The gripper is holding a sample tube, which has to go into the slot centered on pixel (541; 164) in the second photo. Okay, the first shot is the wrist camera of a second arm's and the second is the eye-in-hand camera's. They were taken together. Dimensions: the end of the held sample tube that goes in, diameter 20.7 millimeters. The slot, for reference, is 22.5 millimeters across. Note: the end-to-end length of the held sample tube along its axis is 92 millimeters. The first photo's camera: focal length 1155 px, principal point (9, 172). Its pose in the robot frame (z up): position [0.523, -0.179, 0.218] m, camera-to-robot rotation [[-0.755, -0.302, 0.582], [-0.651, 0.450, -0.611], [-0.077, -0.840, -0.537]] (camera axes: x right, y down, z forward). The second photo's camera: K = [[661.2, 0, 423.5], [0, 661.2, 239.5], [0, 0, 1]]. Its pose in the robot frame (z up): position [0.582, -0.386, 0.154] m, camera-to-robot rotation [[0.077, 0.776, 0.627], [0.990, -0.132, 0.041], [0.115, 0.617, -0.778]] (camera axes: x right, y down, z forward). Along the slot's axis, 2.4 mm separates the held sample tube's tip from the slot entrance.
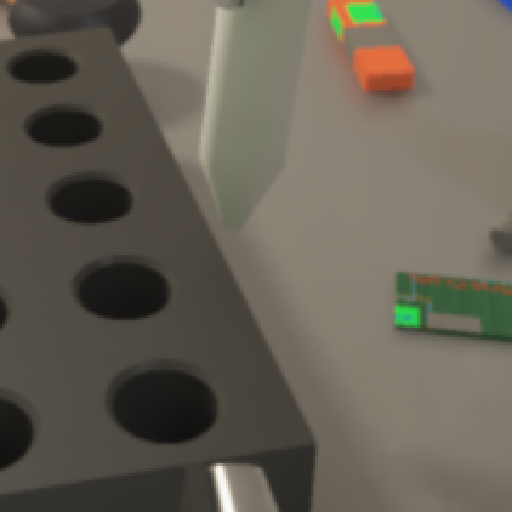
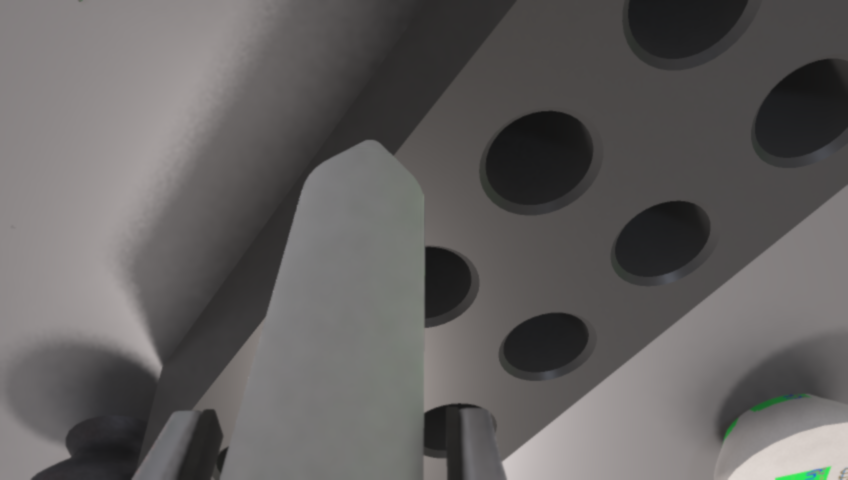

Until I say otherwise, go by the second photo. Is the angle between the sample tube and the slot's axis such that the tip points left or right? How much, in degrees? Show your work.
Tip at (370, 152)
50 mm back along its center line: (343, 342)
If it were straight, that would be at (390, 349)
The difference has a component of 40.6 px left
At about 7.61 px/mm, that's 40.6 / 7.61 = 5.3 mm
Its tail end leans asin(5.3 / 50) = 6° that way, so its tip points right
So: 6° right
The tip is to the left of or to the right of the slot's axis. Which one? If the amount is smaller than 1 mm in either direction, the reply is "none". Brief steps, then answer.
Tip at (370, 152), slot at (541, 164)
Gap along the axis ≈ 2.4 mm
Pushed straight in, it lands at (370, 145)
Its miss has a component of 158.6 px left
Scale that way ≈ 5.08 px/mm
Offset = 158.6 / 5.08 = 31.2 mm
So: left
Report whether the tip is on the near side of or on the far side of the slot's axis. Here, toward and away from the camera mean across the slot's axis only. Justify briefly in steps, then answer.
The second photo: tip at (370, 152), slot at (541, 164)
The first photo: tip at (232, 223), slot at (124, 286)
Let g be the gap along the axis, d the offset away from the second photo's camera, and s the offset to the right in the second photo
s ≈ -31.2 mm
In the second photo it looks -16.2 mm out along the axis: 0.59 g + 0.8 d + 0.16 s = -16.2
In the first photo it looks 27.8 mm across the axis (right is positive): -0.9 d - 0.43 s = 27.8
Solving: g = 2.7 mm, d = -16.0 mm
So: near side
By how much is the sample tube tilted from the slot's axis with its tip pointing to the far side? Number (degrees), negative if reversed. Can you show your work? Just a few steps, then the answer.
Tip at (370, 152)
50 mm back along its center line: (343, 342)
If it were straight, that would be at (390, 349)
The difference has a component of 17.1 px to the near side
At about 5.51 px/mm, that's 17.1 / 5.51 = 3.1 mm
Its tail end leans asin(3.1 / 50) = 4° that way, so its tip points to the far side
So: 4
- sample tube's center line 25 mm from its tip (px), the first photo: (245, 136)
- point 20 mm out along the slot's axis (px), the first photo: (122, 218)
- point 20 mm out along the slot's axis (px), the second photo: (569, 223)
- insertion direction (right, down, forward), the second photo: [-0.11, -0.62, 0.78]
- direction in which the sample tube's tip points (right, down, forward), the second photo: [0.01, -0.60, 0.80]
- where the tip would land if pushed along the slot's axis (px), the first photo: (232, 231)
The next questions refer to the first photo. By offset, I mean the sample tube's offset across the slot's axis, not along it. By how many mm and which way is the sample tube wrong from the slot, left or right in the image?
26.5 mm right
